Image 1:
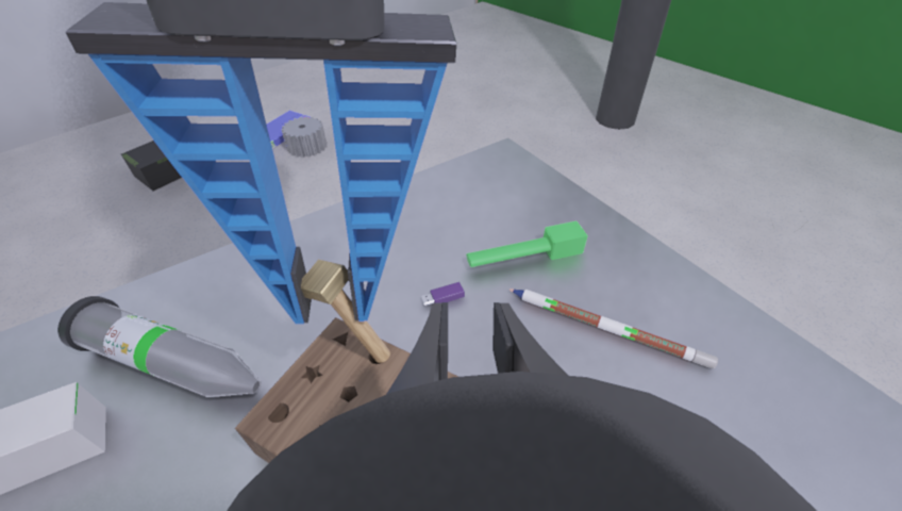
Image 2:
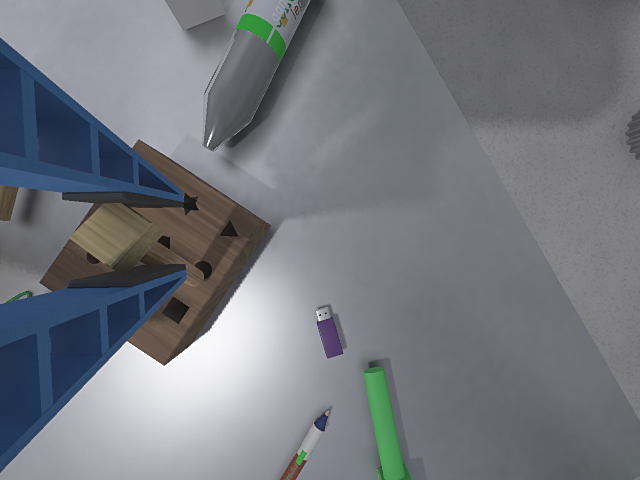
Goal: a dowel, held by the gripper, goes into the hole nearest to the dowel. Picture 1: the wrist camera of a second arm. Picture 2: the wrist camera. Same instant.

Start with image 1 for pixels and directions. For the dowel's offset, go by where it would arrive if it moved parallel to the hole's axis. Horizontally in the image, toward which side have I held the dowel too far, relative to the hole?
The right.
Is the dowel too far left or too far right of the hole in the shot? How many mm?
Right, 3.1 mm
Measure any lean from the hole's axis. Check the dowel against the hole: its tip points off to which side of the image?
Right
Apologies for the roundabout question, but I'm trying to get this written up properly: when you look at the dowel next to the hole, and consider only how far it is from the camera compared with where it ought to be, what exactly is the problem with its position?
It's too close to the camera
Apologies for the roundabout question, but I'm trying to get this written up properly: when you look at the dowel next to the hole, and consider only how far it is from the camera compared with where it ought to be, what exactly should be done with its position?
Move it farther from the camera
